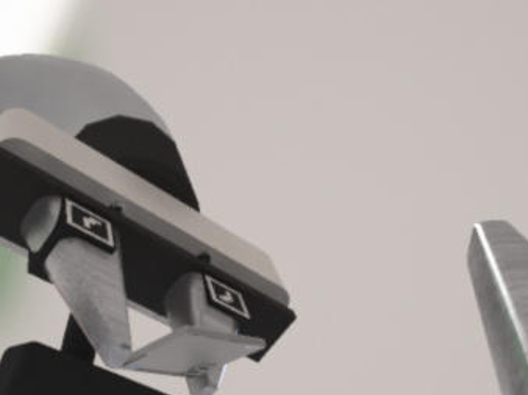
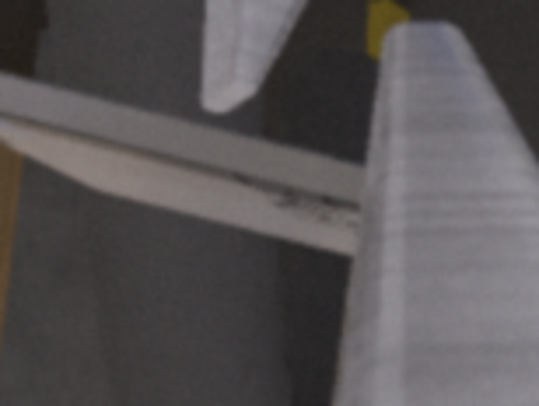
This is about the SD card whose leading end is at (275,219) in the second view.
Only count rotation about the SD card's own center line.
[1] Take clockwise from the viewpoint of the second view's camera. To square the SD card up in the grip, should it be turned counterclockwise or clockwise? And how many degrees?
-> counterclockwise, 15°
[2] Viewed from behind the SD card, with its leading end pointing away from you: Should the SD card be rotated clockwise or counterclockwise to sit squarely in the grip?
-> counterclockwise
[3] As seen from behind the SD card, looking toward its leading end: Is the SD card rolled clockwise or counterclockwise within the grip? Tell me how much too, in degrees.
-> clockwise, 15°
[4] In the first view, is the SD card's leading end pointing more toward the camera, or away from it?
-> toward
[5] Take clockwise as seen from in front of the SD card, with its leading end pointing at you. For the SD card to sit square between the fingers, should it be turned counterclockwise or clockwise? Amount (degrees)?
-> clockwise, 15°
